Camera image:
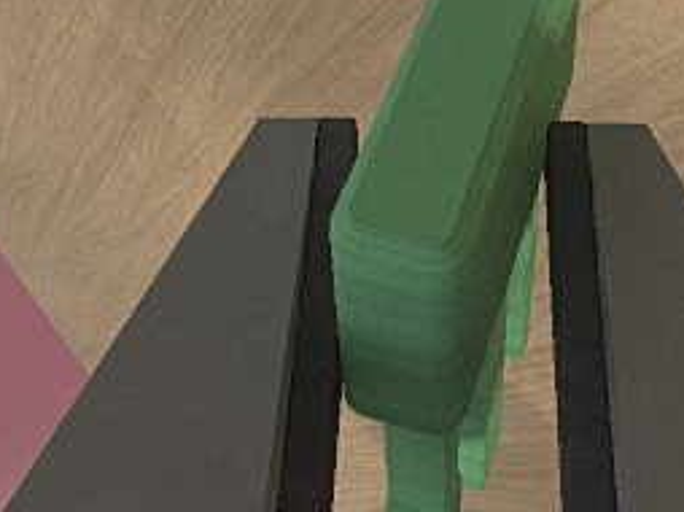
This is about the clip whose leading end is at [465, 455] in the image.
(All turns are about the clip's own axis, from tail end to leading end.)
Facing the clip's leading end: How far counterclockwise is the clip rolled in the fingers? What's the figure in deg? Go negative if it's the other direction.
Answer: 16
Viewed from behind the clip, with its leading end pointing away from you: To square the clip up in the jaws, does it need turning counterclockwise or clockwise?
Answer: counterclockwise
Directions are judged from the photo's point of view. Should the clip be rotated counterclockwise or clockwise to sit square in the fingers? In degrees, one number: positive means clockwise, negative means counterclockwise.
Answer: -16
